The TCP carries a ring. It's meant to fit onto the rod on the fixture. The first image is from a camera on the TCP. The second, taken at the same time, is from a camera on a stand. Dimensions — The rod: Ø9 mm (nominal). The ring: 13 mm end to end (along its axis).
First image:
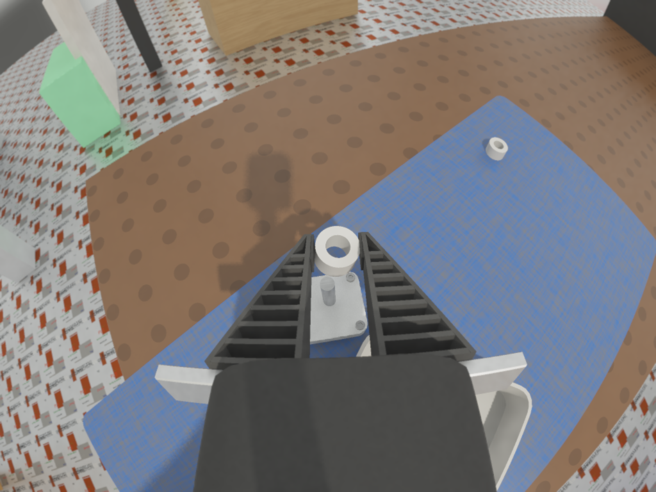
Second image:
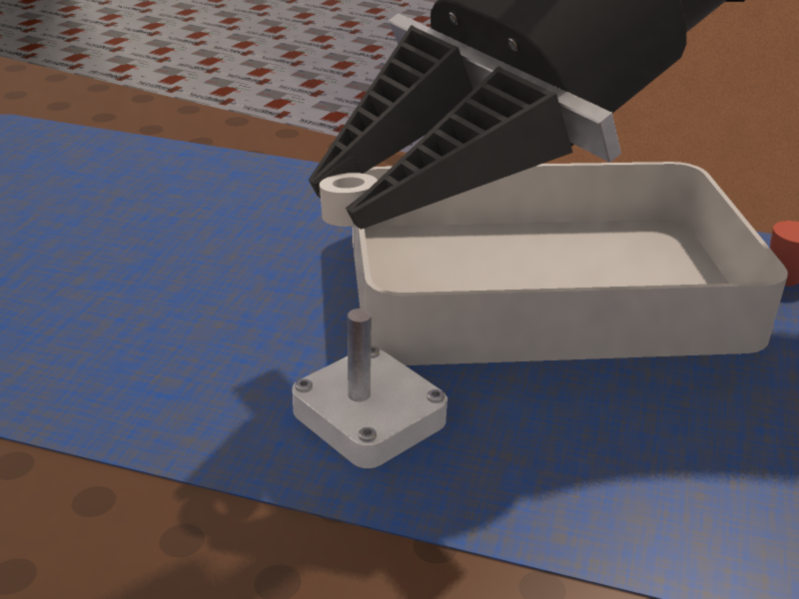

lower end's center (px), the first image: (334, 257)
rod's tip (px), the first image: (327, 283)
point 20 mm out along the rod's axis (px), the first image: (325, 272)
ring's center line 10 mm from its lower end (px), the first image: (337, 248)
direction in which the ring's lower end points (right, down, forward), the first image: [-0.10, 0.41, 0.91]
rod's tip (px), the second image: (359, 315)
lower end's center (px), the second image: (350, 216)
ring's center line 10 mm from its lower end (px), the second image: (348, 189)
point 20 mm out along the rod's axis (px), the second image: (359, 269)
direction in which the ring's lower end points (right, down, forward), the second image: [0.05, 0.90, 0.44]
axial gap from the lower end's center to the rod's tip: 39.8 mm
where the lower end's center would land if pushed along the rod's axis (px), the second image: (350, 308)
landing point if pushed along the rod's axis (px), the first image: (336, 282)
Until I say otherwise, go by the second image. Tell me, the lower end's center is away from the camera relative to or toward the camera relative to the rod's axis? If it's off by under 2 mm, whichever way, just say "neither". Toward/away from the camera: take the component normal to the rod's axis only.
away
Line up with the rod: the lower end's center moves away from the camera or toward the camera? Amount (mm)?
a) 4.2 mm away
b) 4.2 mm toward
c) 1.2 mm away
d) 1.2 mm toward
b
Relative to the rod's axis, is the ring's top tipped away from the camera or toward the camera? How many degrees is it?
away, 7°
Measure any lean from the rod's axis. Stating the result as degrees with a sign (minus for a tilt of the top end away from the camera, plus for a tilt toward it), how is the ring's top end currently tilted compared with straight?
-7°
